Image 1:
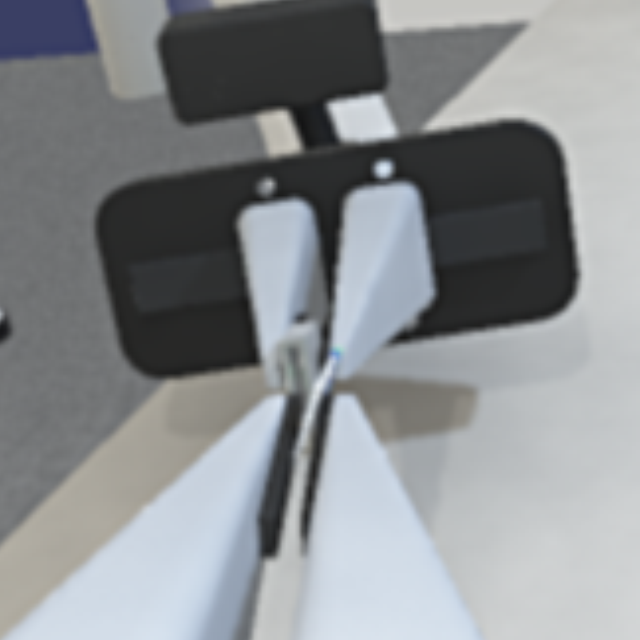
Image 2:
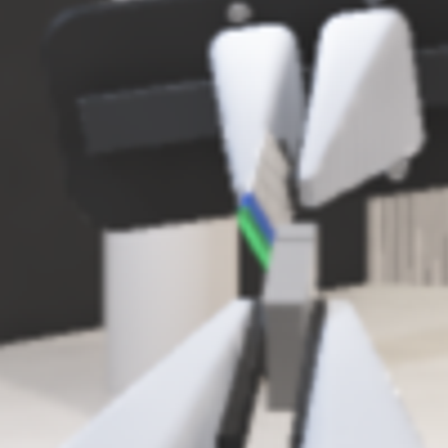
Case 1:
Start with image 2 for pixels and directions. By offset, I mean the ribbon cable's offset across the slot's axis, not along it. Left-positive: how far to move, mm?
-5.8 mm
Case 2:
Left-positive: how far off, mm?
5.8 mm
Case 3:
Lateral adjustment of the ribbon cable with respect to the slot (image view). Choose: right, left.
Right
